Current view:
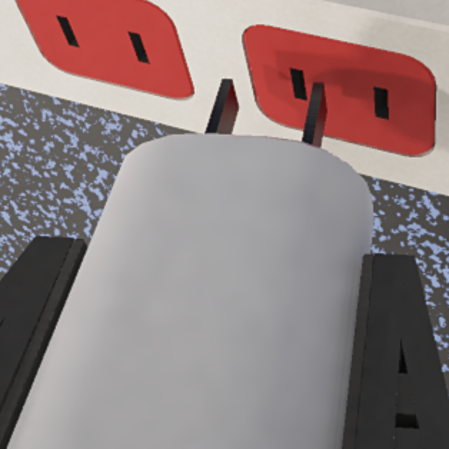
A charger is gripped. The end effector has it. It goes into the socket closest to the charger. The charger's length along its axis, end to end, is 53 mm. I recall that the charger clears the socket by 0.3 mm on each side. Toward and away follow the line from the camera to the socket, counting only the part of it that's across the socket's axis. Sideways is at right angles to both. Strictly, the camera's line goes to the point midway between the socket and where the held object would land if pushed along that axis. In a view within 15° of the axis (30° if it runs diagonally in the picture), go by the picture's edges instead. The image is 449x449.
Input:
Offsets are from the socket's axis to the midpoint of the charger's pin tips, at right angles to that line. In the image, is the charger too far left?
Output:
Yes
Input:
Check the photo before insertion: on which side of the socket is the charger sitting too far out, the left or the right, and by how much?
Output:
The left, 8.2 mm
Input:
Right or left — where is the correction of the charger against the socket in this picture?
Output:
Right
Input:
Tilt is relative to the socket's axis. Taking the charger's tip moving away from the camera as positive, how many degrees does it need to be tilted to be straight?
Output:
-5°
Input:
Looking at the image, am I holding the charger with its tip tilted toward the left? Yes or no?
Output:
Yes
